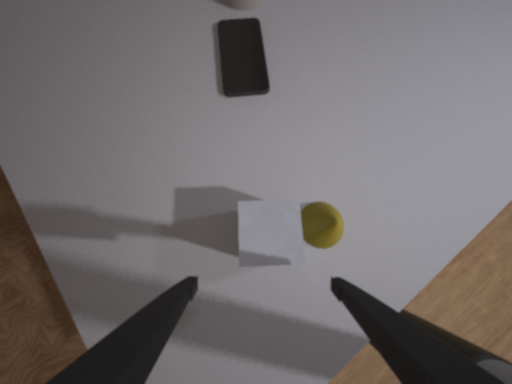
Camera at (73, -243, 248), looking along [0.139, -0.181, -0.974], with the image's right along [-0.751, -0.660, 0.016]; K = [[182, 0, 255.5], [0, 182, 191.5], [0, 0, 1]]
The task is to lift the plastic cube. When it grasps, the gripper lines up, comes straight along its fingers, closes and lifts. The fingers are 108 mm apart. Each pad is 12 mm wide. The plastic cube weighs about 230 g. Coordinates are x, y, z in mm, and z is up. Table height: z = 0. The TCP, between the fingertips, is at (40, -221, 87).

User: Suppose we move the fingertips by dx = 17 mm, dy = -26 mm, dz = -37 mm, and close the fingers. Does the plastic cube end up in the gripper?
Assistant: Yes.
